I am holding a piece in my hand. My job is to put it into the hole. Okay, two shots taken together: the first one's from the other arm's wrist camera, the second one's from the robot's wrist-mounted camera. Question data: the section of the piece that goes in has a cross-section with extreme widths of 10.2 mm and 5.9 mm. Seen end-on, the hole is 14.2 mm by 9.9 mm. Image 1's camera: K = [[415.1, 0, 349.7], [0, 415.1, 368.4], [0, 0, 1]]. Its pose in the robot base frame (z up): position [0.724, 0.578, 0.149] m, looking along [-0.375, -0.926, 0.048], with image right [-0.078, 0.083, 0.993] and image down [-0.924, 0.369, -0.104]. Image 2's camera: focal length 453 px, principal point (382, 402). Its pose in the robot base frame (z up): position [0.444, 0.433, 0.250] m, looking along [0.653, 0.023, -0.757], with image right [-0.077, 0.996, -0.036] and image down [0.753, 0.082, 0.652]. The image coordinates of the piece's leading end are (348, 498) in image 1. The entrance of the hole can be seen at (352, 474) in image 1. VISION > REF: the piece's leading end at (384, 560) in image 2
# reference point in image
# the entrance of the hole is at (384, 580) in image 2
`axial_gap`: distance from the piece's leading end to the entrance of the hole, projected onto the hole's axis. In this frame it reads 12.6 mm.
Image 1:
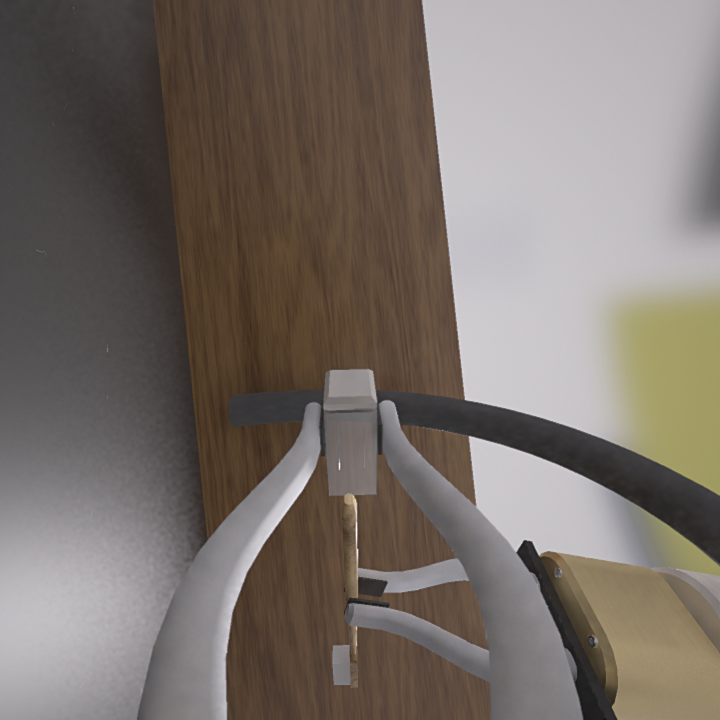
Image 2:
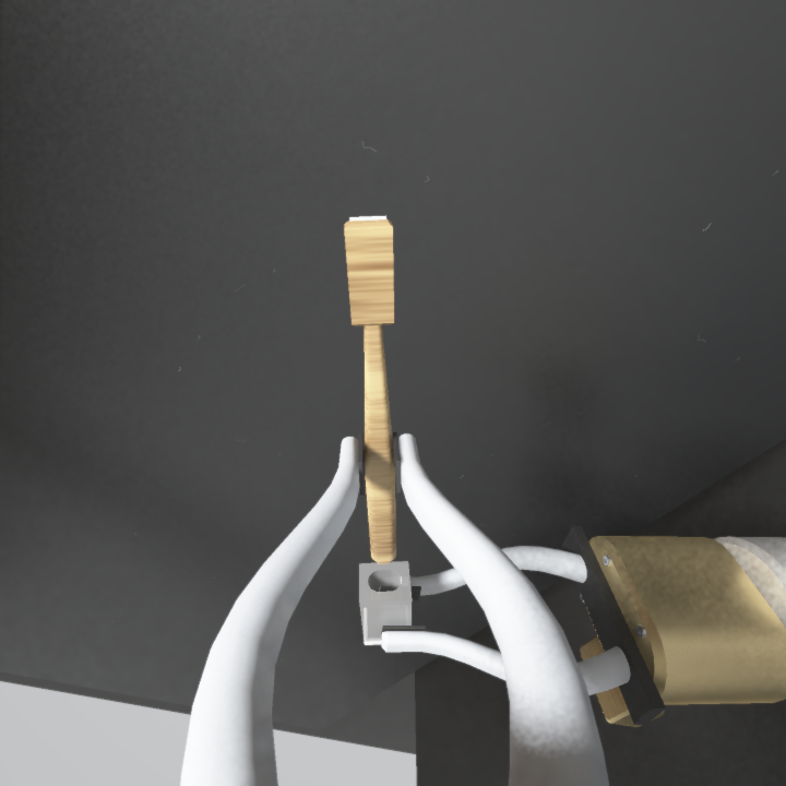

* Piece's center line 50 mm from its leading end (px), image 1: (351, 579)
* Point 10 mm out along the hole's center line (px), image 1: (352, 493)
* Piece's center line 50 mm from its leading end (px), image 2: (380, 476)
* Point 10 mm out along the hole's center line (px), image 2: (384, 567)
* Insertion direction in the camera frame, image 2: [0.03, 0.79, 0.62]
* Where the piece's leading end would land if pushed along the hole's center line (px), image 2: (384, 577)
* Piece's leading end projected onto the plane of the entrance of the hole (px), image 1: (348, 474)
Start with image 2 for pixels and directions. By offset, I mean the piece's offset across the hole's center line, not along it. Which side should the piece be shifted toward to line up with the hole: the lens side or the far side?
the lens side
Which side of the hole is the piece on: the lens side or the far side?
the far side
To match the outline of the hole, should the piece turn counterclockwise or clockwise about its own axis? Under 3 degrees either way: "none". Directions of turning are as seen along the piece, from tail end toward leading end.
none
